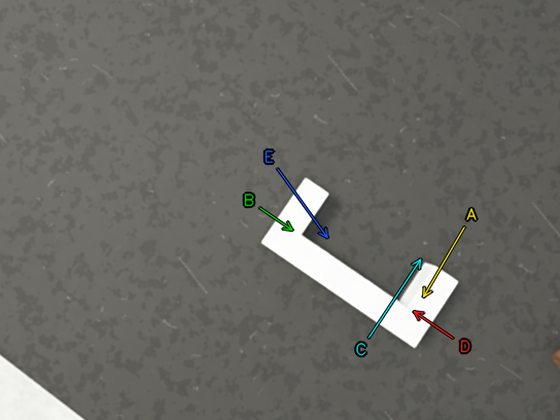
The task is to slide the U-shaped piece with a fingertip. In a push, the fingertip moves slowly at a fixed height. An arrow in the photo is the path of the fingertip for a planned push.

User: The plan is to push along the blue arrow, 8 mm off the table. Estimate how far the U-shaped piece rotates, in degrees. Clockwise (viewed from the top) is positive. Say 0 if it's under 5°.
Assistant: 0
